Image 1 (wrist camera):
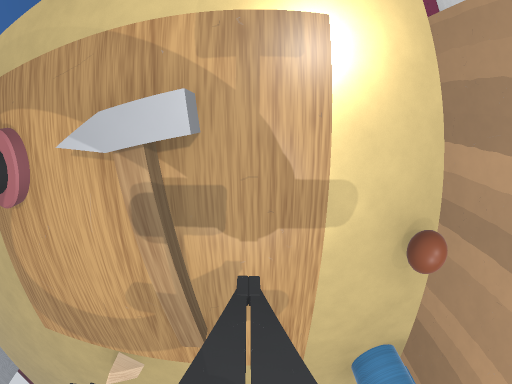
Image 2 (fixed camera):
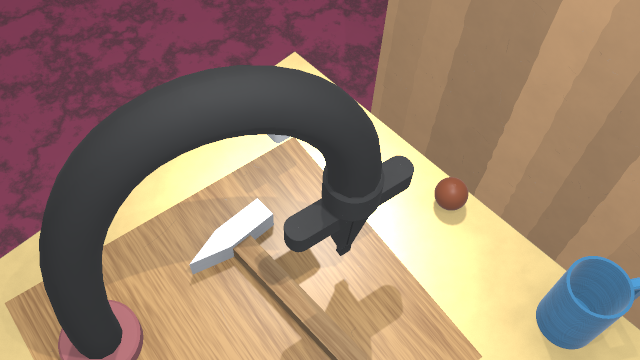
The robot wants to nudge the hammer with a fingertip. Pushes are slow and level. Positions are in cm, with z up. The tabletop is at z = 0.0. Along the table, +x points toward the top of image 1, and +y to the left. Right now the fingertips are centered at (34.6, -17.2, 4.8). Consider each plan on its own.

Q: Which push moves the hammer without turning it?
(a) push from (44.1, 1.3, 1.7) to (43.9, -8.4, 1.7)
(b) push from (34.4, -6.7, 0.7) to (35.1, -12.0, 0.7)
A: (a)

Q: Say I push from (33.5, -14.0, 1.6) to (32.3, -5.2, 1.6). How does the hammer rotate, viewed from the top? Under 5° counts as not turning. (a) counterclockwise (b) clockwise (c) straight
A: b

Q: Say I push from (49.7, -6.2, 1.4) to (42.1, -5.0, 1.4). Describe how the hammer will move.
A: It slides, and turns counterclockwise by about 30° (seen from above).

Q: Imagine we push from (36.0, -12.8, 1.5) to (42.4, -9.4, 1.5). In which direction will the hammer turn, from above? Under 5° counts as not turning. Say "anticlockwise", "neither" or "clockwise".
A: clockwise

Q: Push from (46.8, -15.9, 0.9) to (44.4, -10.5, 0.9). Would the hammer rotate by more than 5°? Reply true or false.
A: false

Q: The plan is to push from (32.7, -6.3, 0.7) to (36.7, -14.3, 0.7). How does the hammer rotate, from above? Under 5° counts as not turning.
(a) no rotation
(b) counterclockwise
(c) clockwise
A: b
